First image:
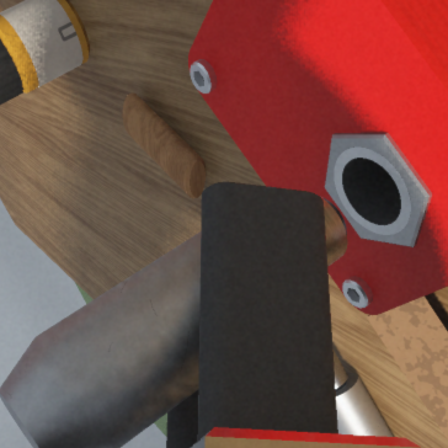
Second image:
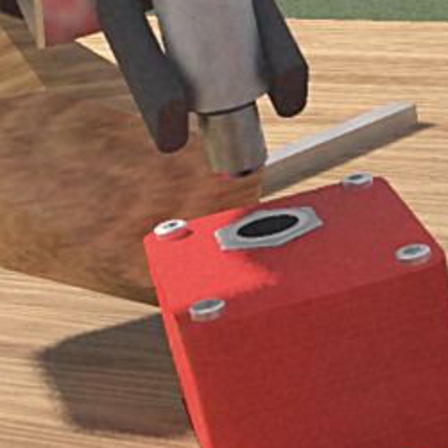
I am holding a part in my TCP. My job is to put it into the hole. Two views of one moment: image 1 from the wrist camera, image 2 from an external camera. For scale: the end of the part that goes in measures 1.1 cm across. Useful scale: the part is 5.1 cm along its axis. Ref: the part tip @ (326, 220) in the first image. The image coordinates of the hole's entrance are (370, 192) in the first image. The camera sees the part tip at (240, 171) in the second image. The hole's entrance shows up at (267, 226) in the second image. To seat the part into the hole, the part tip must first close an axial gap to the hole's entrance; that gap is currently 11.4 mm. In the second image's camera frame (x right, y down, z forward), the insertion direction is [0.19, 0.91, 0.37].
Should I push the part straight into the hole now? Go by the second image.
Not yet. Shift the part 2.5 mm right. Then slide it straight in.
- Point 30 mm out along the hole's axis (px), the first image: (224, 293)
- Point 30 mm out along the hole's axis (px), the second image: (230, 68)
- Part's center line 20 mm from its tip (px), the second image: (216, 65)
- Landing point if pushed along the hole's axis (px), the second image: (254, 230)
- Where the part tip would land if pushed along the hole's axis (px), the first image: (378, 184)
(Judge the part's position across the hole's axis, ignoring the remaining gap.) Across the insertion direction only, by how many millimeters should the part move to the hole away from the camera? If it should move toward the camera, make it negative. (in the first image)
+2.5 mm
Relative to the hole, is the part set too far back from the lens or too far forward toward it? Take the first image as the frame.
Too far forward toward the lens, 2.5 mm.
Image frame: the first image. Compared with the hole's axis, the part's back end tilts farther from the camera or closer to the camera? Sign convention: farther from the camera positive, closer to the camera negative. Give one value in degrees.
1
